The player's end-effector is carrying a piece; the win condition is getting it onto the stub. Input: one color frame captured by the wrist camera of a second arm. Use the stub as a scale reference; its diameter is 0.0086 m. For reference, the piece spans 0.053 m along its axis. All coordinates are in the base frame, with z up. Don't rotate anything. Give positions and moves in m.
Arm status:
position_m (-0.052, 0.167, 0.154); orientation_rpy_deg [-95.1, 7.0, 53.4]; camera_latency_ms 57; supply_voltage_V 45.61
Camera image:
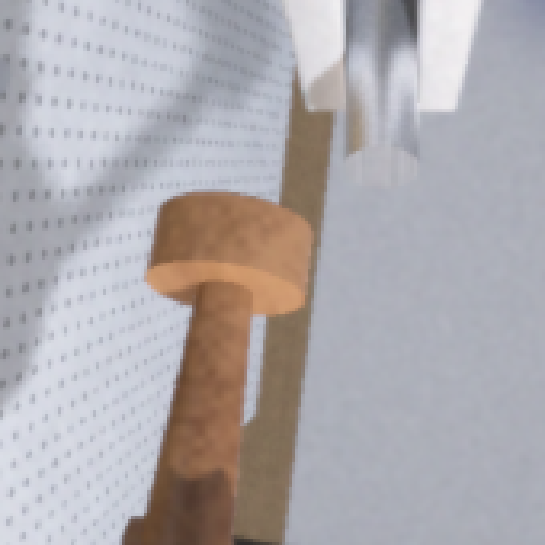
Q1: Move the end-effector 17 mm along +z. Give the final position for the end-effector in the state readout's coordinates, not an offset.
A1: (-0.052, 0.167, 0.171)
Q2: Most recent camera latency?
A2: 57 ms
